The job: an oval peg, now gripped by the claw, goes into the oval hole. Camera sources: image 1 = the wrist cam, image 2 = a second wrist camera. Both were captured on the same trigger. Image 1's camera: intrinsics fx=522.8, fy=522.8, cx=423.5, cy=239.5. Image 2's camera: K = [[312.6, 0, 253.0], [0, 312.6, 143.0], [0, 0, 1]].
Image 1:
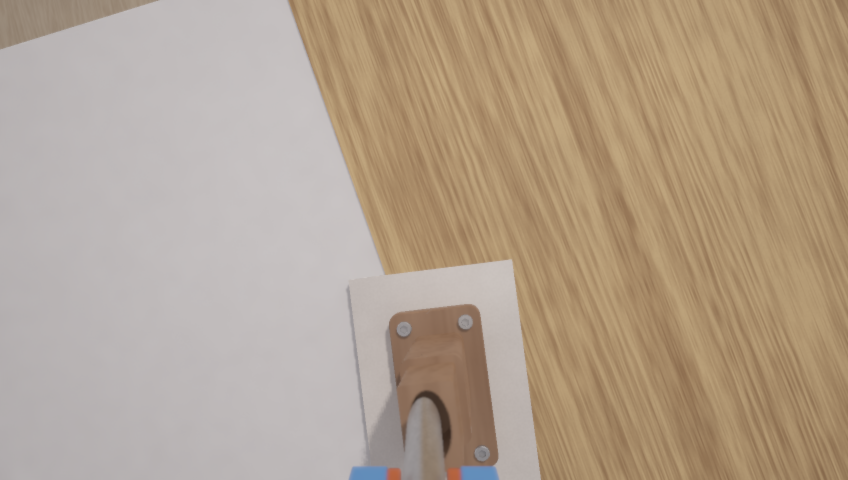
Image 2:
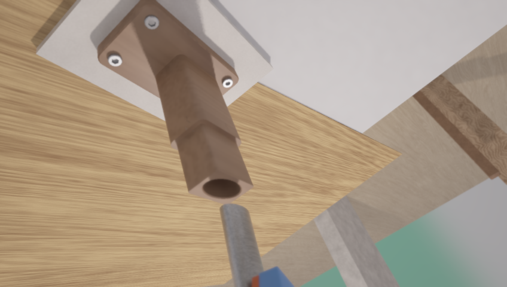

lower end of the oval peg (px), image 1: [423, 431]
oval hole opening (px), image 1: [429, 428]
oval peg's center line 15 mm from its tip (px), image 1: [423, 463]
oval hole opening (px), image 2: [222, 189]
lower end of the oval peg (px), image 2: [235, 211]
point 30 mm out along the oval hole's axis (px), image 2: [250, 276]
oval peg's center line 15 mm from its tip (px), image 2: [244, 256]
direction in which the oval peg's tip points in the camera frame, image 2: [-0.23, -0.76, 0.60]
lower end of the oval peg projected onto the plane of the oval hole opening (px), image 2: [227, 190]
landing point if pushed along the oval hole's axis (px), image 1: [426, 418]
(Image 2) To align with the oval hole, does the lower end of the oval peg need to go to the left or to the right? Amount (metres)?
0.0015 m left
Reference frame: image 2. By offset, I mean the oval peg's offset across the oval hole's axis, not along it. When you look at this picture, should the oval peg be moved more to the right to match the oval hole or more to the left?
left
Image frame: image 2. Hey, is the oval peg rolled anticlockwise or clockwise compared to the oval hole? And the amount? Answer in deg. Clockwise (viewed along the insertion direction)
7° clockwise
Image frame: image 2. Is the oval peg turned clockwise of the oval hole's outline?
Yes.
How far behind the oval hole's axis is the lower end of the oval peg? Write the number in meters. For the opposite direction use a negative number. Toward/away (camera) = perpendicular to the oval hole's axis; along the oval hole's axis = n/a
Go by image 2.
0.0017
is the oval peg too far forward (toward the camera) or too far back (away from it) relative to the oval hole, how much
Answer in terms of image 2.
too far back, 1.7 mm
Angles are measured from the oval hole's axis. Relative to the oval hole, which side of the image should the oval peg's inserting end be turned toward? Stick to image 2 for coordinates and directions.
Left
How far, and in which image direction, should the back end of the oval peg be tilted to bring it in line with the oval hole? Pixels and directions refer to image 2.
6° to the right
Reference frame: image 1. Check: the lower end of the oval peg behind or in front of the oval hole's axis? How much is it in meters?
0.0020 m in front
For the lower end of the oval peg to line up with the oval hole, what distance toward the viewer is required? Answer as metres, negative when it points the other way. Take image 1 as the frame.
-0.0020
